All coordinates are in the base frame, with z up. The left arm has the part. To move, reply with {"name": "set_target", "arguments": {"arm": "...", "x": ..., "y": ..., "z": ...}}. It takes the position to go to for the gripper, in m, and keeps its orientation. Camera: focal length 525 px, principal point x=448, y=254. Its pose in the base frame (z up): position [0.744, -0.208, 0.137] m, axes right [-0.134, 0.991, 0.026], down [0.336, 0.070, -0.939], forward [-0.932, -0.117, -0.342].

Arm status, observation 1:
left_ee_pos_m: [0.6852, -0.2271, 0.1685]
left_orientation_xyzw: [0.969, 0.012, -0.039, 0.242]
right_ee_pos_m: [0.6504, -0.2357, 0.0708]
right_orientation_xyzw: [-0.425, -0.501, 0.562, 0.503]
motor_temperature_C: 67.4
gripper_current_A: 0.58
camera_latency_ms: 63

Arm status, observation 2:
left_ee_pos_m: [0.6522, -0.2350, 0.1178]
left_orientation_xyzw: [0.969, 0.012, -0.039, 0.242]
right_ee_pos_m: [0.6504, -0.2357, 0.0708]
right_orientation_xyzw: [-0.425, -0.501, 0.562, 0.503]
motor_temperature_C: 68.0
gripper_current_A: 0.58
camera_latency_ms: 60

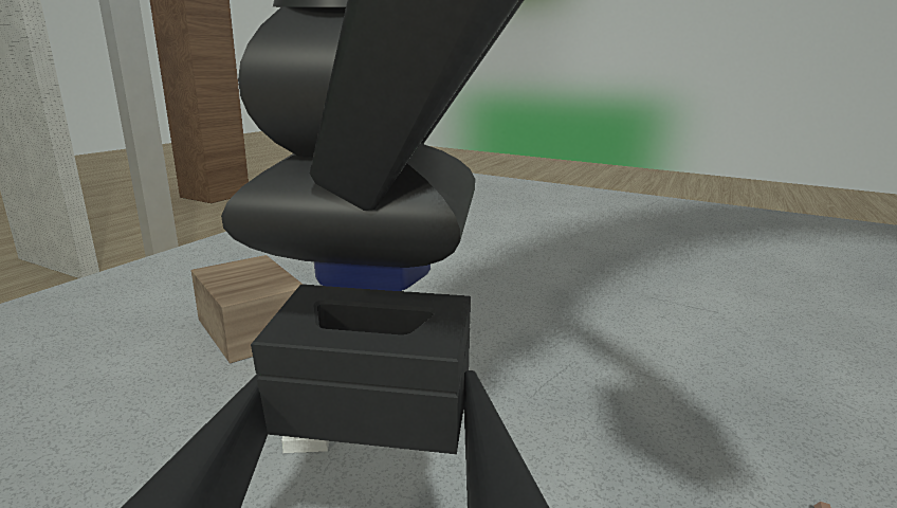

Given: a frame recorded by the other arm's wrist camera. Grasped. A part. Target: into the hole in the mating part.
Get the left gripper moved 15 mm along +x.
{"name": "set_target", "arguments": {"arm": "left", "x": 0.6672, "y": -0.2350, "z": 0.1178}}
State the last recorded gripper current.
0.58 A
